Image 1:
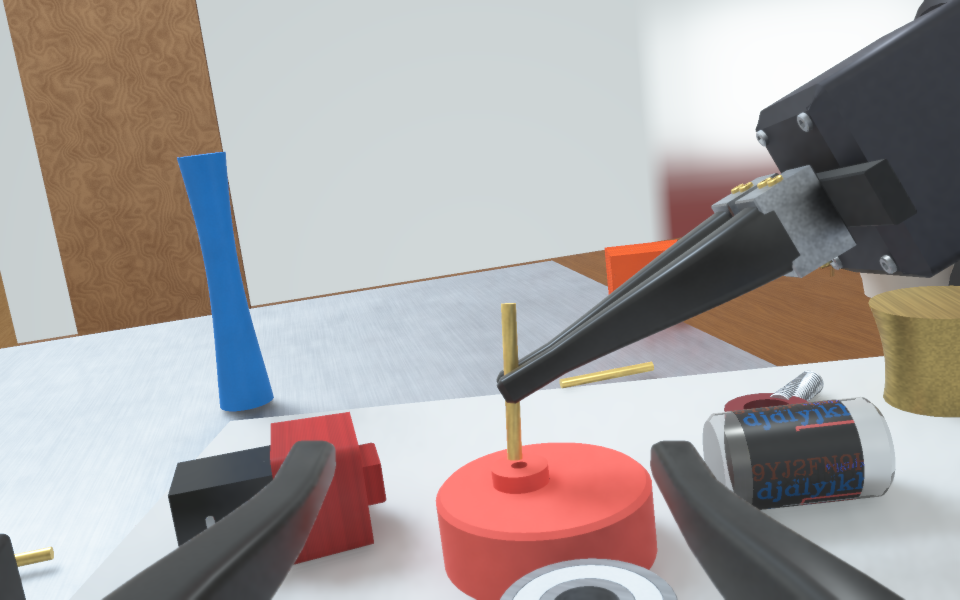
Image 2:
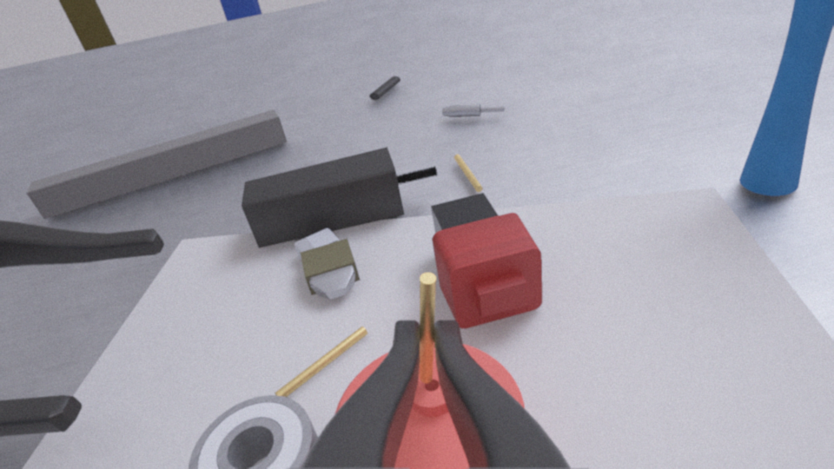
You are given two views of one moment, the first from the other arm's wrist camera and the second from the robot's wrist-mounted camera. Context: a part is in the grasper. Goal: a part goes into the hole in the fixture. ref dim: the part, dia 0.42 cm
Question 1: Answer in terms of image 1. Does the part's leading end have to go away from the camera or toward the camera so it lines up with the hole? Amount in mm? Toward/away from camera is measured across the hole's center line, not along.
1 mm away
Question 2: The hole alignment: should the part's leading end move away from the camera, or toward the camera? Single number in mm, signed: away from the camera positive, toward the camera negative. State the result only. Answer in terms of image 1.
+1
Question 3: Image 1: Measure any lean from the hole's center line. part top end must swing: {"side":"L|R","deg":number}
{"side":"L","deg":4}
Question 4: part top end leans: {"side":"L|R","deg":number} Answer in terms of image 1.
{"side":"R","deg":4}
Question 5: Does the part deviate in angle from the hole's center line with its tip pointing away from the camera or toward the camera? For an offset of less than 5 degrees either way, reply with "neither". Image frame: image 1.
toward
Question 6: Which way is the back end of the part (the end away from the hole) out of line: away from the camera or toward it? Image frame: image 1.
Away from the camera
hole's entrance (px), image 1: (519, 465)
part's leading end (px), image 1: (514, 458)
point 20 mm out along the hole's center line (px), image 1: (511, 398)
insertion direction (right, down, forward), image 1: [0.12, 0.97, 0.21]
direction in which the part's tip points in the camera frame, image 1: [0.04, 1.00, 0.06]
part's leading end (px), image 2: (426, 377)
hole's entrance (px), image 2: (431, 385)
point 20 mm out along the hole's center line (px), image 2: (422, 342)
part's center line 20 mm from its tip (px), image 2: (426, 336)
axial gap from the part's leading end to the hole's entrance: 3 mm
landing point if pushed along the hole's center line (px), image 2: (427, 382)
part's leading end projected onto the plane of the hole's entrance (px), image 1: (516, 467)
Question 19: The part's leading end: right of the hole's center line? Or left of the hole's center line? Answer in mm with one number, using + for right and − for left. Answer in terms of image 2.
-1
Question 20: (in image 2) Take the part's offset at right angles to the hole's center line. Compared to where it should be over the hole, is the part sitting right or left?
left
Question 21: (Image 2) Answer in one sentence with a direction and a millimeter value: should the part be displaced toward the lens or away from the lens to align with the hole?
It should be displaced 1 mm toward the lens.
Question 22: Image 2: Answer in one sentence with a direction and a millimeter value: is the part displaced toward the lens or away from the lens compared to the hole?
It is displaced 1 mm away from the lens.
